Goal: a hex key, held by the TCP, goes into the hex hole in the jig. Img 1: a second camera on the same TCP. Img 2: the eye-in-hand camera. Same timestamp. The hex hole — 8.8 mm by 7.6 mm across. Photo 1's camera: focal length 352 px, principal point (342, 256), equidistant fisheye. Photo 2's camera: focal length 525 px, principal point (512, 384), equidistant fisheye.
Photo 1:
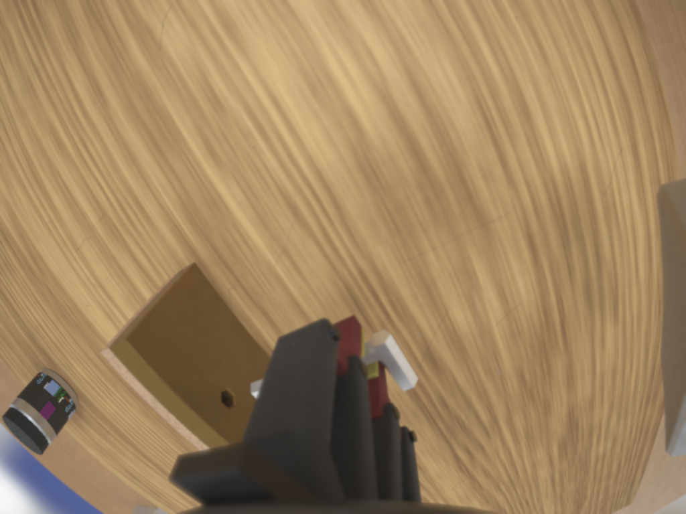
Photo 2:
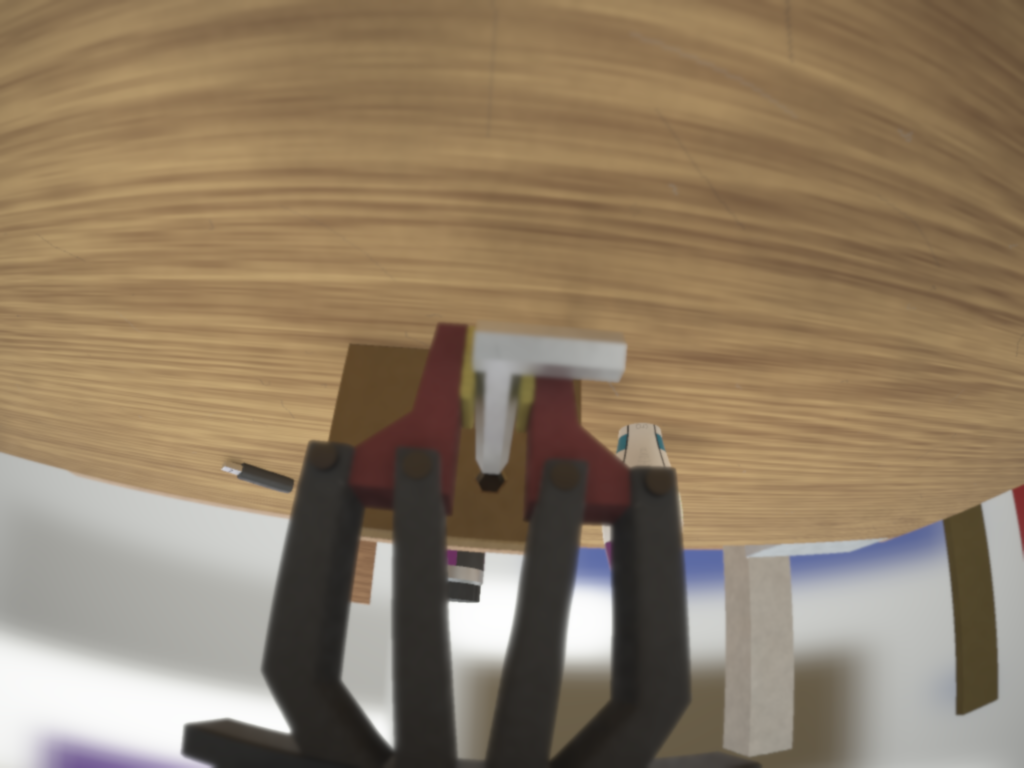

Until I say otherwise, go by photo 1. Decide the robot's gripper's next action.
It's lined up and straight, so guide it straight in.
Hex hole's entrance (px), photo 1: (228, 398)
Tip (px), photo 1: (255, 390)
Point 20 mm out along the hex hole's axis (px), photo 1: (262, 388)
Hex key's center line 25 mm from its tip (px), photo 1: (305, 374)
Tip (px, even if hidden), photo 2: (491, 460)
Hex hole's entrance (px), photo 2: (490, 478)
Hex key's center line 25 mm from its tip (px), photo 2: (494, 424)
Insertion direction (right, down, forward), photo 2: [-0.06, 0.46, 0.89]
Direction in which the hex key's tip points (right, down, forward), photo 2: [-0.06, 0.46, 0.89]
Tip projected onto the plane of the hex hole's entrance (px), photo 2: (490, 478)
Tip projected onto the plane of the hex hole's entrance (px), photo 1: (228, 398)
